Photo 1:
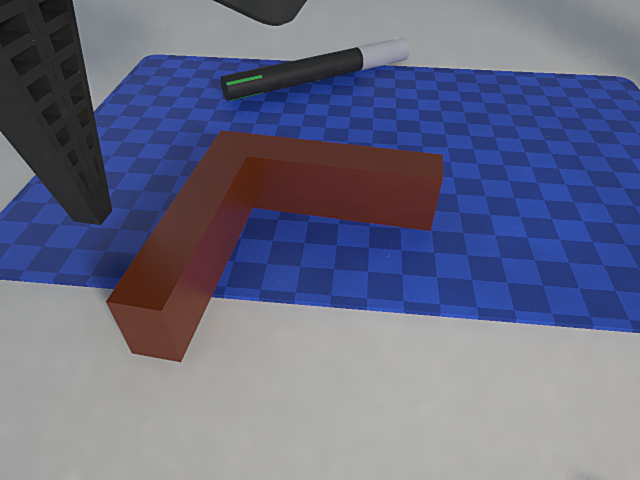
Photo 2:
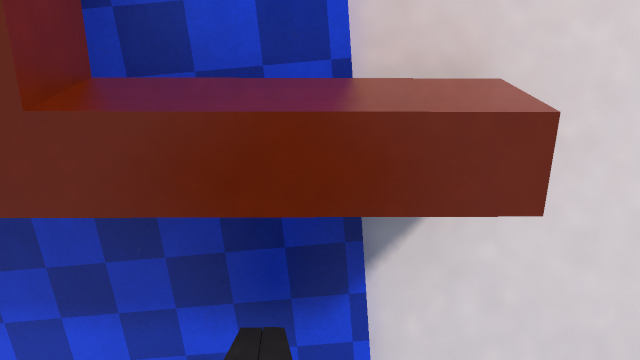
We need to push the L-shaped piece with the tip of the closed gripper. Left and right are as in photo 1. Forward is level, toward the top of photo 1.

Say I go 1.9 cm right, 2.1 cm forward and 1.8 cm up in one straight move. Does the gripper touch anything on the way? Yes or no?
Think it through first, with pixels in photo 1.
Path of the gripper's tip: (93, 216) to (141, 153)
Height above the table: 1.5 cm to 3.2 cm
Nothing is in the way.
Answer: No
